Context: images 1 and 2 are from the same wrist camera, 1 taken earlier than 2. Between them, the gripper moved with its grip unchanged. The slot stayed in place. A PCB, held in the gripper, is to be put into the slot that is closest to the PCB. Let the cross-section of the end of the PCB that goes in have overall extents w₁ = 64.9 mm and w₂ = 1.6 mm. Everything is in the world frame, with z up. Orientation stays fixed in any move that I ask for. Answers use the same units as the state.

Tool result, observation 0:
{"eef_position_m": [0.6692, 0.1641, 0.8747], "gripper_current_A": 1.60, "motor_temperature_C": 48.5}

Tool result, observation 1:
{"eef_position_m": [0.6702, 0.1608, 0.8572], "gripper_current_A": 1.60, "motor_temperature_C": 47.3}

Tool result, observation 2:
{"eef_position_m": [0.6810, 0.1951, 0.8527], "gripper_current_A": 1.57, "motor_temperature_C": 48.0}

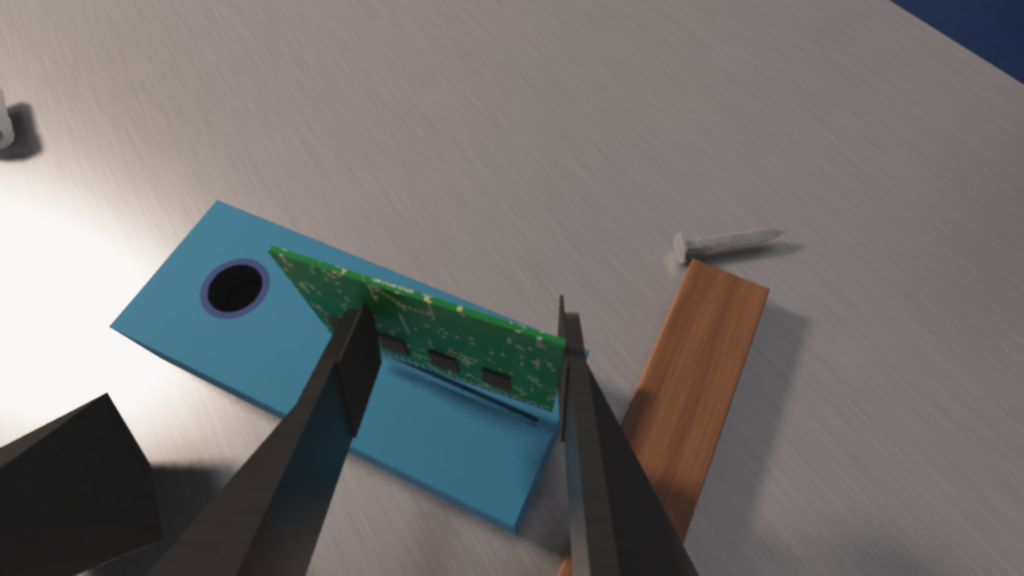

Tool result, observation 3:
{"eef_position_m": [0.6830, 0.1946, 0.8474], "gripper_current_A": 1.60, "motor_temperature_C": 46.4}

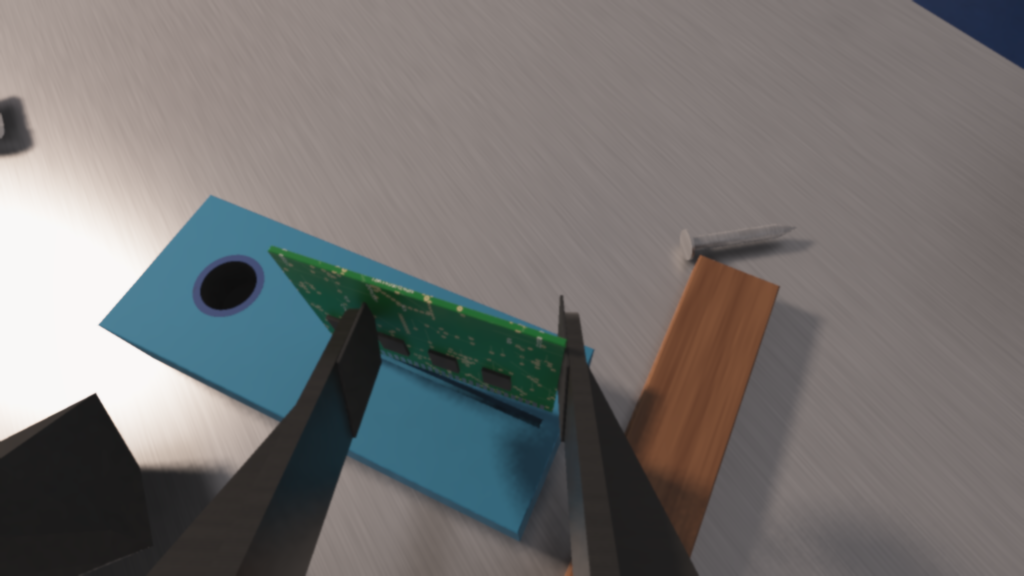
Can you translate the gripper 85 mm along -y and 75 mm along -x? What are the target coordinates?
[0.6080, 0.1096, 0.8474]

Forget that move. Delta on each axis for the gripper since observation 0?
[0.0138, 0.0305, -0.0273]
